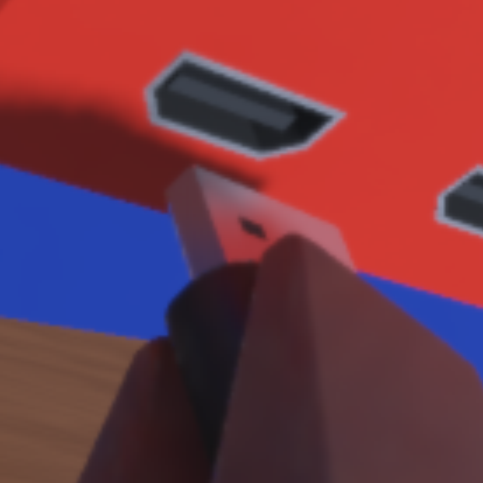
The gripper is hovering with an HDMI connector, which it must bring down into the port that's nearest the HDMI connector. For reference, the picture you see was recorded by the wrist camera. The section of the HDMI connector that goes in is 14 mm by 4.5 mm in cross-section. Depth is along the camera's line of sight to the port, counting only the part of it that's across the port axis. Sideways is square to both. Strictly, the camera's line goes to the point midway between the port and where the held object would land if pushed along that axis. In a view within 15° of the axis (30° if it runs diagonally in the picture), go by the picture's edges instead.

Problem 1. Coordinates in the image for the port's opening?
x=236, y=112
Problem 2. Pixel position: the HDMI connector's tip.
x=243, y=215
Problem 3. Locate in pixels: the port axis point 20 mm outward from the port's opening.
x=335, y=366
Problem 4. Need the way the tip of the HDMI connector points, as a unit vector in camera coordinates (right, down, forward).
[-0.17, -0.80, 0.57]
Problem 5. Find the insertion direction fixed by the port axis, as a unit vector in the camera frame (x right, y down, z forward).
[-0.21, -0.85, 0.49]
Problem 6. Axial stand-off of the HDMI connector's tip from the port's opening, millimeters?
4.8 mm
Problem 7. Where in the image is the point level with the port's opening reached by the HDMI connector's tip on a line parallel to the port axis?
x=222, y=159
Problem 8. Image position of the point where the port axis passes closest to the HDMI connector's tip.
x=259, y=169
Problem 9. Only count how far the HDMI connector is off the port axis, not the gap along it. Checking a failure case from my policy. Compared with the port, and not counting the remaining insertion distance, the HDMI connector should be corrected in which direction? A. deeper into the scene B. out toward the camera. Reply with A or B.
B
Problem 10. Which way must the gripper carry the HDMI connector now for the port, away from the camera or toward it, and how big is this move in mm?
Toward the camera, 4.5 mm.
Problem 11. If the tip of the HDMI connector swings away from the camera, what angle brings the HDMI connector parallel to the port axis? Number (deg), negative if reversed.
-6
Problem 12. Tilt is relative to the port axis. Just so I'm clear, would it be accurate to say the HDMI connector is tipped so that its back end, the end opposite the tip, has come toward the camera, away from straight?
Yes
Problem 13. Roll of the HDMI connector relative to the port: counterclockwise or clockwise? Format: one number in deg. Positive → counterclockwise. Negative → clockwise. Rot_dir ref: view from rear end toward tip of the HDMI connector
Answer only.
-1
